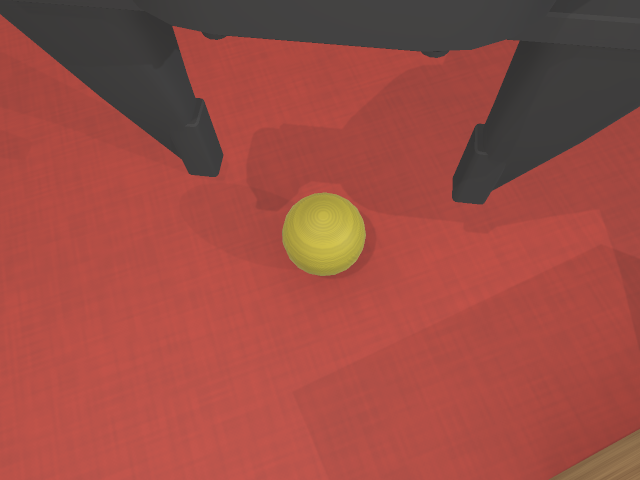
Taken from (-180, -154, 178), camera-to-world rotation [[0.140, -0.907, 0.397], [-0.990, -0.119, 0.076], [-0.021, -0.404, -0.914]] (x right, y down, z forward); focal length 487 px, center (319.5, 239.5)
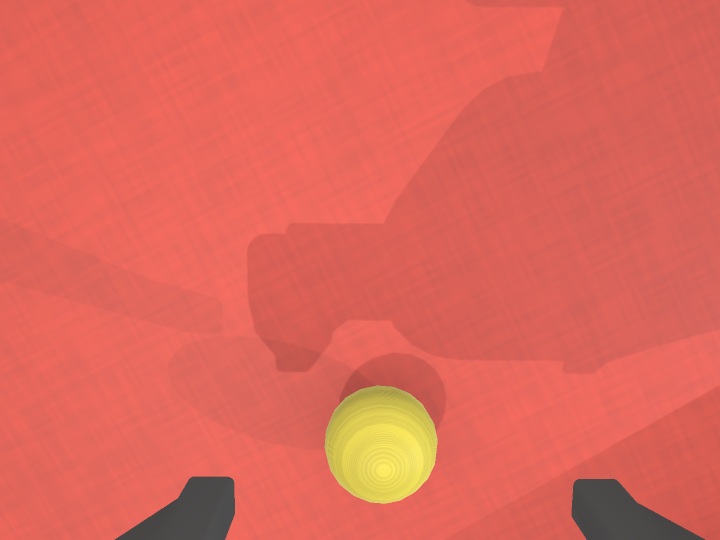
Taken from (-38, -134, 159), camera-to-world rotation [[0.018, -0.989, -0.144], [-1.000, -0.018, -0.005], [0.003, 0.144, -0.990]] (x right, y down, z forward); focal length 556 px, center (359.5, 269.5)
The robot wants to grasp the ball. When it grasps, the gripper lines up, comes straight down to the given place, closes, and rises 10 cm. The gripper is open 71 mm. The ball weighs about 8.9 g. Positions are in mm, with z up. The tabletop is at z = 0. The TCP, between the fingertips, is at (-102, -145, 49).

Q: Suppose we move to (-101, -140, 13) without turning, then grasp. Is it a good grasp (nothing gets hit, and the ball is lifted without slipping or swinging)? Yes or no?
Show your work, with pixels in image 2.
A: Open fingertips: (244, 419) and (502, 420)
Their height above the table: 13 mm
Way in: clear.
The fingers overlap it by 17 mm from their tips.
Width at the pads: 29 mm
Once gripped, the pads press on it about 10° from head-on.
Weight: about 8.9 g
Center of mass: (380, 442), 6 mm horizontally from the middle of where it's gripped
The pads can hold that.
Answer: Yes

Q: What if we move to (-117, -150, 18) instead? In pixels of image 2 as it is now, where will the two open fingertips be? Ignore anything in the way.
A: (280, 485) and (542, 486)

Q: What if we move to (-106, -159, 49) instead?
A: (304, 513) and (639, 515)

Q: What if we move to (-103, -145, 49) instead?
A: (235, 498) and (571, 499)

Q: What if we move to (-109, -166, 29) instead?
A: (336, 476) and (621, 478)
